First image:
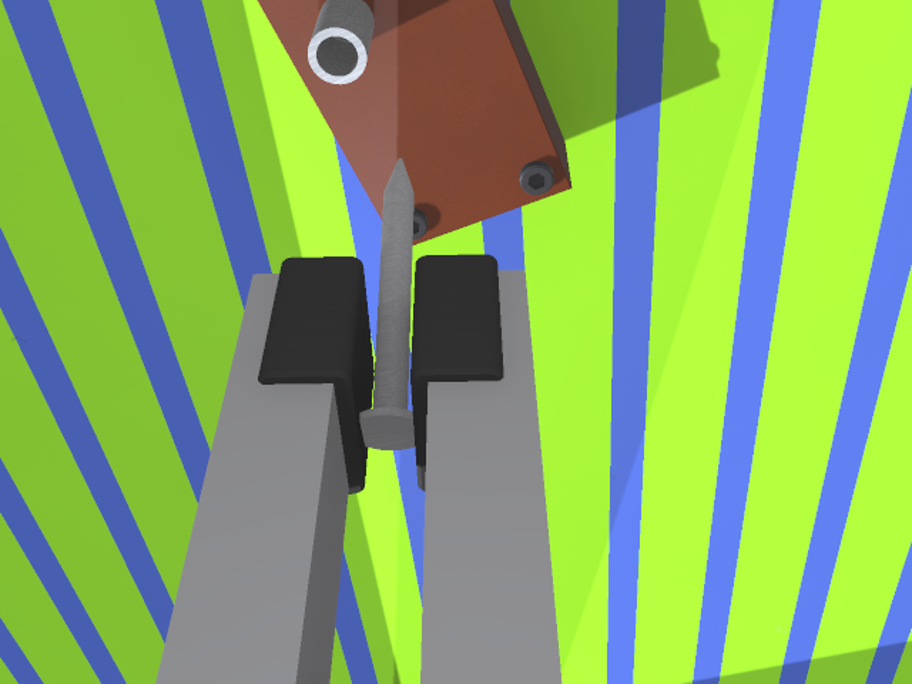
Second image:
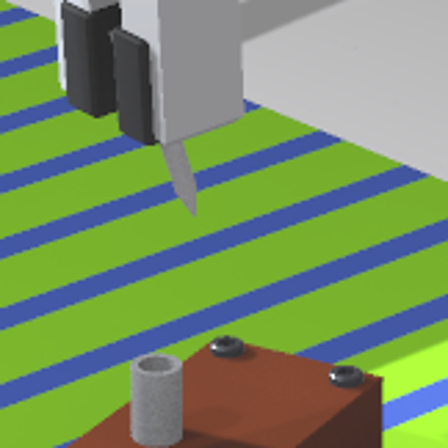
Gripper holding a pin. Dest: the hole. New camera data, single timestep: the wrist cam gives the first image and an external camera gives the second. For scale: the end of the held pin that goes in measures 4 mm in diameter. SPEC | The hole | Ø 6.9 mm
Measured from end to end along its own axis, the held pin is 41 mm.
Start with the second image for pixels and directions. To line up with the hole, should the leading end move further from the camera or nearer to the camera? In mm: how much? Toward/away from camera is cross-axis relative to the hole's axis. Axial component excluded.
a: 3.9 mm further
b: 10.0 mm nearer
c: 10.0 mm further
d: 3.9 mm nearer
c
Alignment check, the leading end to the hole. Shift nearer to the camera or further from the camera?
further
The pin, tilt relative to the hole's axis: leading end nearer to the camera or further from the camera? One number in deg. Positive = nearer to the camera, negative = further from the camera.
-11
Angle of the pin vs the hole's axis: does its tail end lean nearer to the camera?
yes
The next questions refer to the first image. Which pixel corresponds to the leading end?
(400, 159)
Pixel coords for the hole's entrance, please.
(337, 56)
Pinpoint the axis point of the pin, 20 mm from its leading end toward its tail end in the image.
(395, 279)
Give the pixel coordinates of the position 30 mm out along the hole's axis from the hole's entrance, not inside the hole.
(313, 143)
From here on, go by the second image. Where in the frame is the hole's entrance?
(156, 364)
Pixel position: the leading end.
(194, 215)
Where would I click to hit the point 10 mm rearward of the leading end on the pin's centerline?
(180, 171)
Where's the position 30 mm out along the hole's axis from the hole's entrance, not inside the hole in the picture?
(154, 219)
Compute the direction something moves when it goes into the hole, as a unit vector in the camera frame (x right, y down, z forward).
[0.01, 0.89, 0.46]
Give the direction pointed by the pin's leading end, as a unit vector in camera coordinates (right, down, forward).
[0.26, 0.75, 0.60]
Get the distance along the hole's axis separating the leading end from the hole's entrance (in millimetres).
35.0
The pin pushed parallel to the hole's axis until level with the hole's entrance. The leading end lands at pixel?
(196, 387)
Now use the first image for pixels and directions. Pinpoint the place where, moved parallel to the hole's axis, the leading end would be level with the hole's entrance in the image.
(413, 55)
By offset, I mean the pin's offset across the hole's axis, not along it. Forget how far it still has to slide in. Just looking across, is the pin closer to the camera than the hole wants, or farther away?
closer
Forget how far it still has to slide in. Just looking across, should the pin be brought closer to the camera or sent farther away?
farther away
